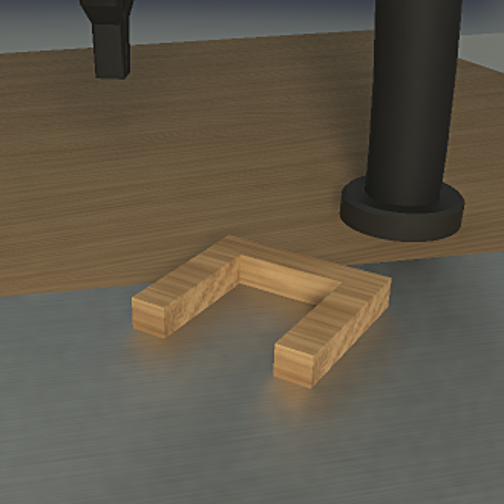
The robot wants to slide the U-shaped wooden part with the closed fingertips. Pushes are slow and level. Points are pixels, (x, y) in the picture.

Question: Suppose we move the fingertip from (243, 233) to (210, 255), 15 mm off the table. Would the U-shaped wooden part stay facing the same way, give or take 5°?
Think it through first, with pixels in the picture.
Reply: In the picture, it goes mostly left.
The center of mass is at (273, 295). Projected to the push's height, it's at (273, 287).
The push's line passes above the center of mass.
Pushing left, above the center of mass, turns it counterclockwise.
Answer: No.
